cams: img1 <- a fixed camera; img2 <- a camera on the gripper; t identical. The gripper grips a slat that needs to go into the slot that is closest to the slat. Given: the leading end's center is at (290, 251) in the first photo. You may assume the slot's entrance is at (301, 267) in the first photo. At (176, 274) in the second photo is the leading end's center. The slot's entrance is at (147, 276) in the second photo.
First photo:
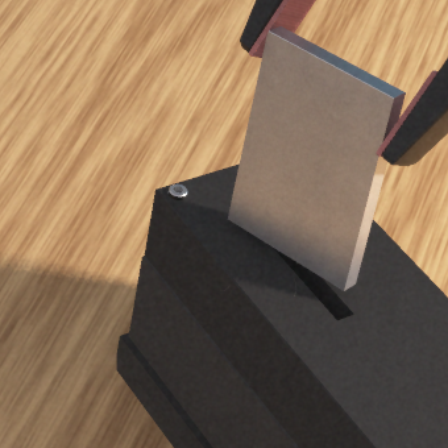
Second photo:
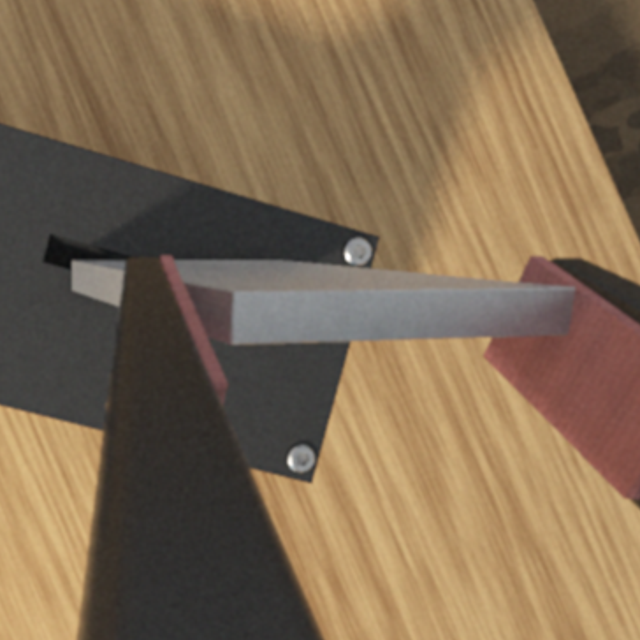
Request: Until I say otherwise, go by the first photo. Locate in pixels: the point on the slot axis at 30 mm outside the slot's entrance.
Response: (318, 199)

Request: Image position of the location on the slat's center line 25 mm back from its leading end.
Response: (305, 187)

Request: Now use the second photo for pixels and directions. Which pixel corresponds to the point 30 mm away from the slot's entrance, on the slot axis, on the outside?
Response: (197, 268)

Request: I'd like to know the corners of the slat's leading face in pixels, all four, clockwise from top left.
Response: (72, 260), (275, 259), (273, 287), (71, 290)

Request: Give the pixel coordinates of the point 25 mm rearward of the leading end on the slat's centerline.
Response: (230, 283)

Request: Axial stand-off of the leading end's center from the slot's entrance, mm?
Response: 3 mm

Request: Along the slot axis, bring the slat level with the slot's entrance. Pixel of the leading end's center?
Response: (171, 275)

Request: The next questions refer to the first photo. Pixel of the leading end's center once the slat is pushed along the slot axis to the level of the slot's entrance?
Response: (288, 258)

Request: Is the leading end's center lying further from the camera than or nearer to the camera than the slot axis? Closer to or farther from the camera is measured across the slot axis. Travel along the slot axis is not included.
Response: further

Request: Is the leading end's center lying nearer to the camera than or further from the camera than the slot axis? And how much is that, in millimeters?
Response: 3 mm further

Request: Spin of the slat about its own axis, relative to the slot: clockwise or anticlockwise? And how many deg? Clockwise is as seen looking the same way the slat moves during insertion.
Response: 16° anticlockwise

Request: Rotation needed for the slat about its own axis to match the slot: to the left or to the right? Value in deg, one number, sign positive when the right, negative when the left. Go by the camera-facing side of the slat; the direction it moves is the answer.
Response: -16

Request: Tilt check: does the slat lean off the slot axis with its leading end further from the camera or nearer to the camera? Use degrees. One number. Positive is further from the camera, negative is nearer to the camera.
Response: -8

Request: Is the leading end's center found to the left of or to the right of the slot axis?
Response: left

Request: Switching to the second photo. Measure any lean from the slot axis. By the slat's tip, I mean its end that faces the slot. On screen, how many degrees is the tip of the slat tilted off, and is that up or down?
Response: 8°, up

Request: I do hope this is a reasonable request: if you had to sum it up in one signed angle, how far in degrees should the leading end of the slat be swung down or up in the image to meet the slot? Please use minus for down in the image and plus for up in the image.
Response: -8°
